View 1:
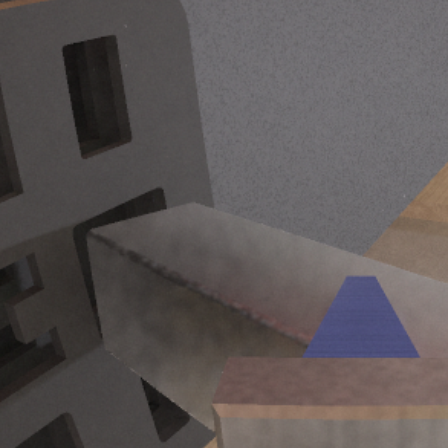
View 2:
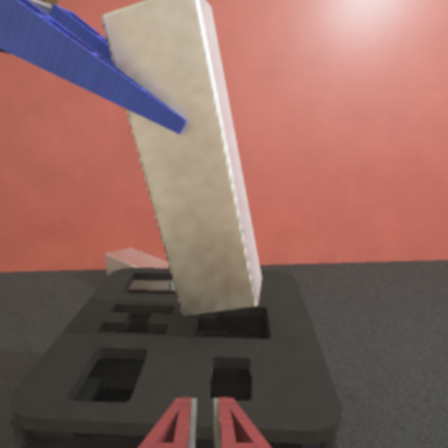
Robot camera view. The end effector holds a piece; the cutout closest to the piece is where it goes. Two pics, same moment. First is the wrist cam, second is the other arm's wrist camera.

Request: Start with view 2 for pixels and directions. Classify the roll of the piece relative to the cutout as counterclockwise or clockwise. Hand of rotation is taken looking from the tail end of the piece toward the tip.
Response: clockwise
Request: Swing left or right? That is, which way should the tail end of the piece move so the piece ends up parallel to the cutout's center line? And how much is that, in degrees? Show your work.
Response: Tip at (224, 297)
50 mm back along its center line: (202, 199)
If it were straight, that would be at (226, 197)
The difference has a component of 24.2 px left
At about 2.16 px/mm, that's 24.2 / 2.16 = 11.2 mm
Its tail end leans asin(11.2 / 50) = 13° that way, so its tip points right
Answer: 13 degrees right
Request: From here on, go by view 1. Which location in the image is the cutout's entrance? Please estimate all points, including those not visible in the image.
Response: (131, 261)
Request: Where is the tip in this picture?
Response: (149, 274)
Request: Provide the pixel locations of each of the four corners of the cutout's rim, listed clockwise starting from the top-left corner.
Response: (70, 227), (162, 185), (183, 289), (101, 341)
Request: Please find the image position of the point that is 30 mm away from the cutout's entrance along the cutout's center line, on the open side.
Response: (199, 277)
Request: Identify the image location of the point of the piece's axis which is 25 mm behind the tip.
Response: (194, 298)
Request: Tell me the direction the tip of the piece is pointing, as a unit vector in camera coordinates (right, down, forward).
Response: [-0.73, -0.25, 0.63]
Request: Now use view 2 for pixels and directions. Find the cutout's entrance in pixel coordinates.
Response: (232, 320)
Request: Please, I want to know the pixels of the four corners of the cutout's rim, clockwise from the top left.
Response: (199, 305), (266, 307), (271, 339), (193, 336)
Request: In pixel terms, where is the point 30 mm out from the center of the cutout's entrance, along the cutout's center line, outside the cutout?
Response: (234, 266)
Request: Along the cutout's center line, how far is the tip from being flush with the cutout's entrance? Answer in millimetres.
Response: 13.2 mm
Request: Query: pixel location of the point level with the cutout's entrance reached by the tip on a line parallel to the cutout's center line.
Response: (224, 320)
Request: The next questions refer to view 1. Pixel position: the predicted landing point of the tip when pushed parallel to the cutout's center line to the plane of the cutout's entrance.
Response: (121, 267)
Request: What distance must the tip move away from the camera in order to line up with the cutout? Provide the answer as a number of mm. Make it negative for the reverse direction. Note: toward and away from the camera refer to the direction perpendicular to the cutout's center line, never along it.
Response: 3.7
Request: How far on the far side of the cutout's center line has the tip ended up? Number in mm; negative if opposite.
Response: -3.7
